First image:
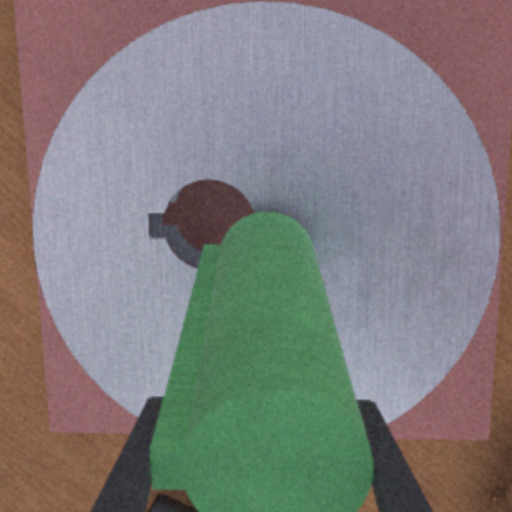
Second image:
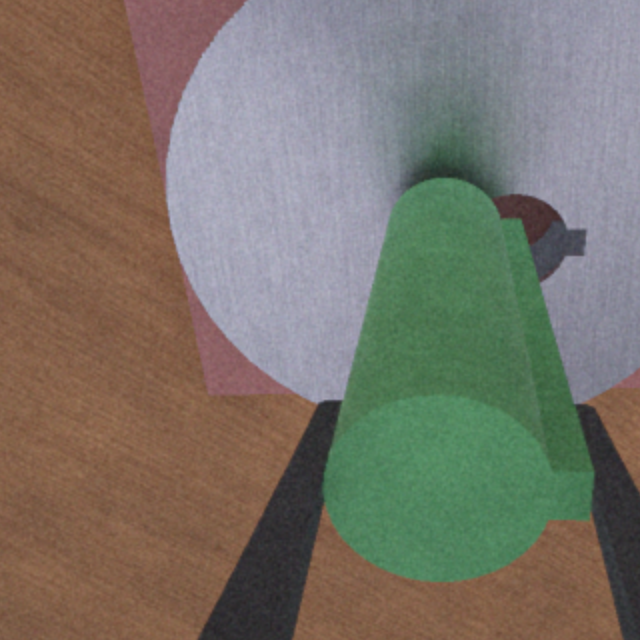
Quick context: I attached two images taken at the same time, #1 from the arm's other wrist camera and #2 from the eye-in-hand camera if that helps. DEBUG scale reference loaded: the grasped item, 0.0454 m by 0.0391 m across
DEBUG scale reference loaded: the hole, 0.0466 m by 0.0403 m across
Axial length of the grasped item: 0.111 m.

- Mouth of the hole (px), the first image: (209, 225)
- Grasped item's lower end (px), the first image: (266, 256)
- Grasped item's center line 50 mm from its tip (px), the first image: (269, 319)
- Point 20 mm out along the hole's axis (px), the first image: (203, 237)
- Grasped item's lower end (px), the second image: (444, 232)
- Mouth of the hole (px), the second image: (512, 243)
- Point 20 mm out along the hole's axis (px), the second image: (519, 275)
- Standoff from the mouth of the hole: 9.7 mm
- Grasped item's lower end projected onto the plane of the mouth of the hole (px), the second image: (444, 218)
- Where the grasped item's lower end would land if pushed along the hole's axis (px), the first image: (267, 250)

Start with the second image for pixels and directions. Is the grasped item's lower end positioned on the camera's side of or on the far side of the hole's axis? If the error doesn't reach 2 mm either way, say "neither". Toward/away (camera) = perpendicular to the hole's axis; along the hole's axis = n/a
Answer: Camera's side

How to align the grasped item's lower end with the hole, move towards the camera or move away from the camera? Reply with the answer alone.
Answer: Away

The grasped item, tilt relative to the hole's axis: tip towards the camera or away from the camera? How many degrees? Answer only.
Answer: Away, 6.9°

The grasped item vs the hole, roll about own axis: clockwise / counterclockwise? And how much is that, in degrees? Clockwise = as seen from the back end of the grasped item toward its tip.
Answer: Clockwise, 1.2°

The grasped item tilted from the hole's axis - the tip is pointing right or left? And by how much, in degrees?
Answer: Right, 0.6°

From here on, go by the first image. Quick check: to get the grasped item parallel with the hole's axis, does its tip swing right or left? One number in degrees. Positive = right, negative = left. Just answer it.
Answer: 1.5
